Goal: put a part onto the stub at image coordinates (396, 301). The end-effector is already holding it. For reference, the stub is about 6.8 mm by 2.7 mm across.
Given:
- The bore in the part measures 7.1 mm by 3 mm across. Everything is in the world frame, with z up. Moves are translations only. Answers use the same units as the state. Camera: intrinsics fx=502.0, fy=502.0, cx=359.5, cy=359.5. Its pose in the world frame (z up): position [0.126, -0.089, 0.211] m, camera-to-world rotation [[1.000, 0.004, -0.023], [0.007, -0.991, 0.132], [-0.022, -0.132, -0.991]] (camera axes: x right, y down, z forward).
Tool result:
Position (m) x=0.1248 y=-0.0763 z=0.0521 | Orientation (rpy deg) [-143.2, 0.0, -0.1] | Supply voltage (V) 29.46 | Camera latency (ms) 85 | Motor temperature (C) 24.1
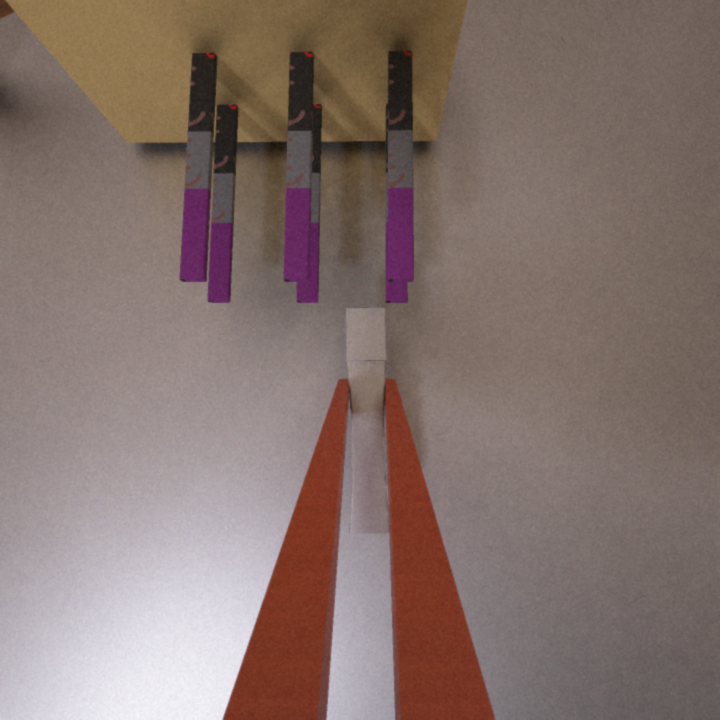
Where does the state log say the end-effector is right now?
x=0.1248 y=-0.0763 z=0.0521
